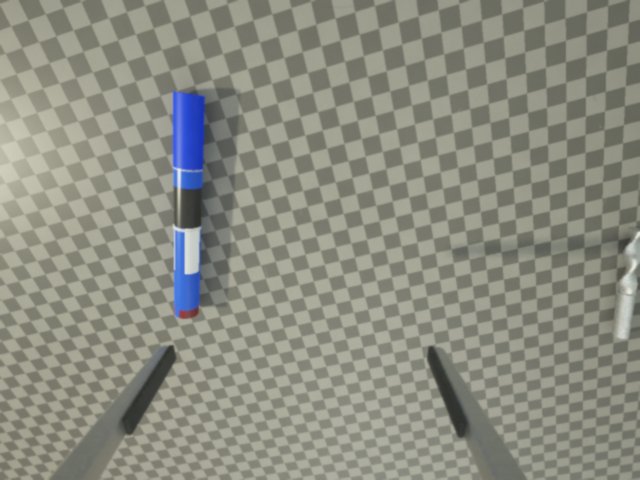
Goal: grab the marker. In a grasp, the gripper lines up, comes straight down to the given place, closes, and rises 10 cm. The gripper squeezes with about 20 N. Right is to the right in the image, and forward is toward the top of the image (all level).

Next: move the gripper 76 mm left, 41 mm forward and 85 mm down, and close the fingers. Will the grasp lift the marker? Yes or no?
Yes

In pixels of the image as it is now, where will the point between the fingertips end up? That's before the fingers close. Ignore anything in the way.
(183, 202)

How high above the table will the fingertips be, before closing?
7 mm

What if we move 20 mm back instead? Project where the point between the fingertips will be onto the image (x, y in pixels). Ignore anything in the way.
(301, 389)

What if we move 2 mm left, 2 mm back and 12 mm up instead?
(294, 377)

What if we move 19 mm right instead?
(345, 352)

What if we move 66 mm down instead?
(308, 278)
